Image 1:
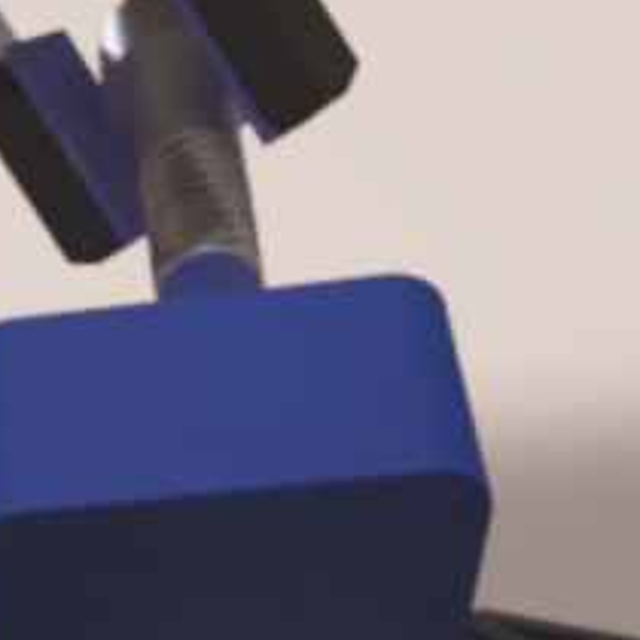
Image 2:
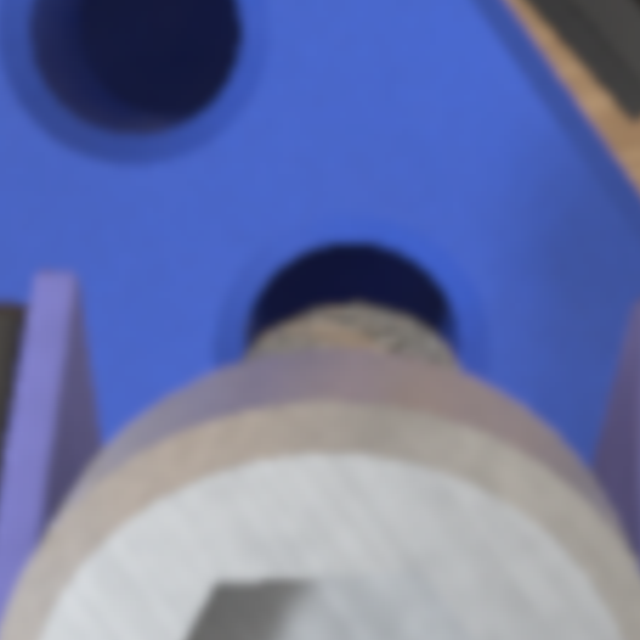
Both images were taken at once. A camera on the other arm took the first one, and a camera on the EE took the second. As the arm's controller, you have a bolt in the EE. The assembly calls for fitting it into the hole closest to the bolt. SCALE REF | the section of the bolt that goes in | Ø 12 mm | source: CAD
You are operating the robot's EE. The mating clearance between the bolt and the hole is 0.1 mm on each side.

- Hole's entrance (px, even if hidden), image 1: (230, 458)
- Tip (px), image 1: (209, 291)
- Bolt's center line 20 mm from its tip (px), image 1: (192, 163)
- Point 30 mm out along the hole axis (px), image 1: (202, 245)
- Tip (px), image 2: (348, 429)
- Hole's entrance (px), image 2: (351, 349)
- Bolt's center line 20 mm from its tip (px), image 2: (342, 537)
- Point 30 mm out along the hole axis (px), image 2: (344, 462)
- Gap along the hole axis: 23.0 mm
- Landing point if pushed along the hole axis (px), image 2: (353, 348)
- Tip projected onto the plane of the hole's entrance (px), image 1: (231, 458)
